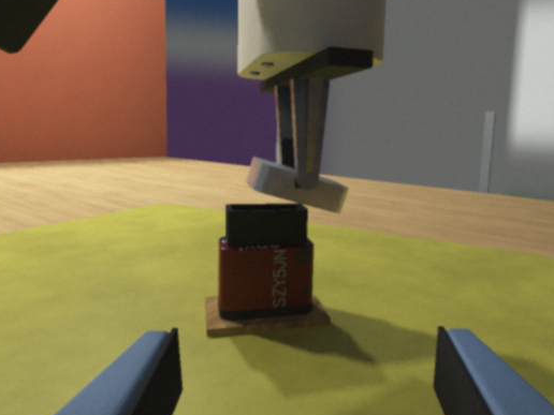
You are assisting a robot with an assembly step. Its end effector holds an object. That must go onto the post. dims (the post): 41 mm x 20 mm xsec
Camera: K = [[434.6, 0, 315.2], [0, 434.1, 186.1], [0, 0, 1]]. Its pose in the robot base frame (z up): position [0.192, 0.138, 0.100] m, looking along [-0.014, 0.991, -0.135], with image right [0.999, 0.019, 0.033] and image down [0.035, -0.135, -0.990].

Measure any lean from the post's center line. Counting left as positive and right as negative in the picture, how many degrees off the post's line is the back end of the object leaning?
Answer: -16°
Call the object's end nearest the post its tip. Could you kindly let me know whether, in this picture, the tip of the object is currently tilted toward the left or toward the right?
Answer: The tip is tilted toward the left.
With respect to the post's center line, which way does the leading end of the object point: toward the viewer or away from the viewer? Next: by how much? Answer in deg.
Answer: 1° toward
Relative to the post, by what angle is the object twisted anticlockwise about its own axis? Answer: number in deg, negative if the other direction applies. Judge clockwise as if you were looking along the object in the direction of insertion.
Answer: +3
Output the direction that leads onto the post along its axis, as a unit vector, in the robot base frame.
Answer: [0.00, 0.00, -1.00]
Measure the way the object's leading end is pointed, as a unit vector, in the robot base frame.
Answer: [-0.28, -0.04, -0.96]
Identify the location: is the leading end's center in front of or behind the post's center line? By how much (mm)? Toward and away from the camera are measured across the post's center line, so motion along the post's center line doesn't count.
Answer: Unclear from this view: probably between 24.0 mm in front and 11.0 mm in front. I'd look again from closer, or from another side.
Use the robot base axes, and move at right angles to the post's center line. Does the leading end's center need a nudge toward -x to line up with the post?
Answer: Yes
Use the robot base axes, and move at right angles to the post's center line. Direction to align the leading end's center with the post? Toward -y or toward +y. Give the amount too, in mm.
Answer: Hard to tell from this view: probably between 9.0 mm +y and 20.0 mm +y. A closer look or another angle would help.
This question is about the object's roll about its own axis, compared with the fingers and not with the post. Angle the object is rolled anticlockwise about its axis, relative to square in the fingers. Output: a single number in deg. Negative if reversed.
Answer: +2
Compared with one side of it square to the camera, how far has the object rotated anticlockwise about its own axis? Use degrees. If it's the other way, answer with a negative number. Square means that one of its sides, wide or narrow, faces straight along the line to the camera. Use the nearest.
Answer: +18
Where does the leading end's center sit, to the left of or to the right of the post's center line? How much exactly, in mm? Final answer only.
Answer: 13.1 mm right
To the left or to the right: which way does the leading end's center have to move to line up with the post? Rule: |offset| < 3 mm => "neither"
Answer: Left
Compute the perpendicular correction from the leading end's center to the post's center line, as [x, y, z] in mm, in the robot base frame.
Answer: [-14.6, 14.5, 0.0]
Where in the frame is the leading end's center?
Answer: (292, 197)
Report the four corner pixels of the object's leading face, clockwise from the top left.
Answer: (243, 180), (326, 203), (343, 215), (252, 190)
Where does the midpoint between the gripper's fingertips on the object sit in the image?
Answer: (297, 184)
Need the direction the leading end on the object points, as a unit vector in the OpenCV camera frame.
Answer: [-0.31, 0.95, 0.09]
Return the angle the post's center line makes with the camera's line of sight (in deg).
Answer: 79
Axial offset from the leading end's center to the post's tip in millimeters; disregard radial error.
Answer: 7.7 mm
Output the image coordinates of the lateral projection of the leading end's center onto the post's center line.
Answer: (266, 192)
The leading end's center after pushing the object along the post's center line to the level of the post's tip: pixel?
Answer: (292, 213)
